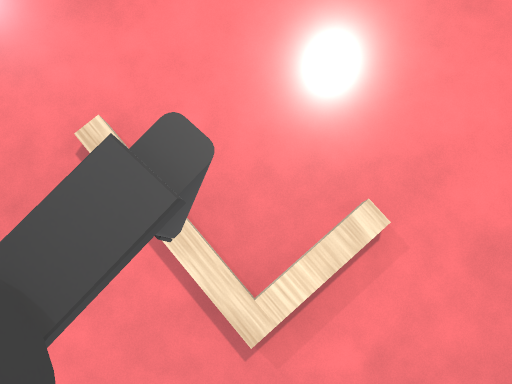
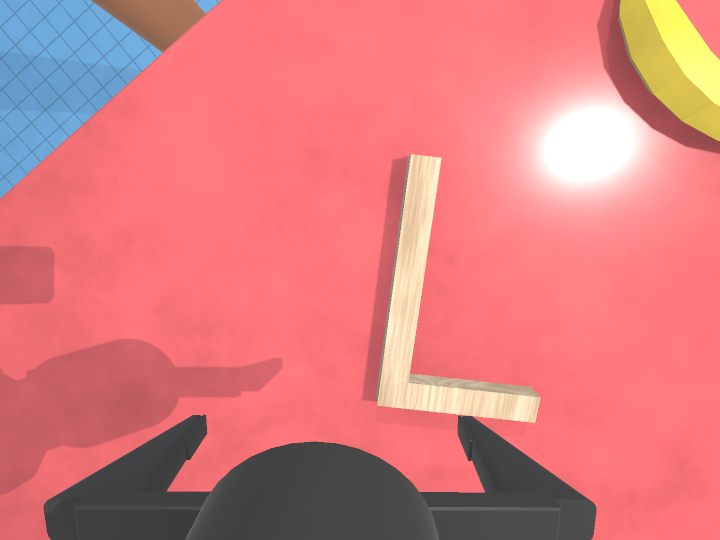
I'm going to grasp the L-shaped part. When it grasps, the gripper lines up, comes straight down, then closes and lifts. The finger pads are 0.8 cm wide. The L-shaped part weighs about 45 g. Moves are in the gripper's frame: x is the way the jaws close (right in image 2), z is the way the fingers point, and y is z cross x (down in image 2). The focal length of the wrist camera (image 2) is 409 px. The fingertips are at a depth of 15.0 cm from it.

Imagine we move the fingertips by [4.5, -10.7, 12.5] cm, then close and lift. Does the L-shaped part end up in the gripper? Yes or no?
Yes
